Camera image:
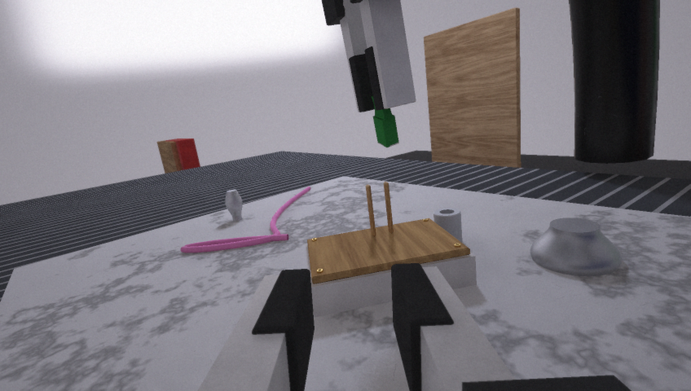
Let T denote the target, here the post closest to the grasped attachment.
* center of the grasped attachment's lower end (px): (388, 143)
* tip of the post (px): (385, 182)
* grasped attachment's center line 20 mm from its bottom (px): (383, 115)
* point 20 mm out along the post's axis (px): (383, 154)
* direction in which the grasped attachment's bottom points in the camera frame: [0.22, 0.86, 0.47]
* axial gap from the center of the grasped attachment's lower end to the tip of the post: 0.0273 m
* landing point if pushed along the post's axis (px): (392, 181)
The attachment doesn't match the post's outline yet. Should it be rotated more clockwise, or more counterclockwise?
It should be rotated more clockwise.
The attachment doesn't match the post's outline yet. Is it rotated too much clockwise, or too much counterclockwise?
It's rotated too much counterclockwise.
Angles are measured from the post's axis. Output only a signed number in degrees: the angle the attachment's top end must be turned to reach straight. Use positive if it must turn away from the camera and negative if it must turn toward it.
15
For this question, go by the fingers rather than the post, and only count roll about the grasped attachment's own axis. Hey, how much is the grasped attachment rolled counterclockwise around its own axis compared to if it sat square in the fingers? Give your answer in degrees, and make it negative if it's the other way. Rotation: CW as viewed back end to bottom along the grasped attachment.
-1
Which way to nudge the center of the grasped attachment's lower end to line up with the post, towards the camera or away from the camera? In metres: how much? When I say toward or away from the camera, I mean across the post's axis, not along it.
Unclear from this view: probably between 0.0030 m towards and 0.0110 m away. A closer look or another angle would help.
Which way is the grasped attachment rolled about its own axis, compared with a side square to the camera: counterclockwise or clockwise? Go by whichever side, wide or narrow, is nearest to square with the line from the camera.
counterclockwise
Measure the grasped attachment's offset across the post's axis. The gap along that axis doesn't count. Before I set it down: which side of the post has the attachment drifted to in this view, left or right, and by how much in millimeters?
Right, 4.4 millimeters
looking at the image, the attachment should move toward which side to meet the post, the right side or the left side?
the left side
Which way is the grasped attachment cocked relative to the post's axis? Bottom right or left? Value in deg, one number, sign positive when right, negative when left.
4
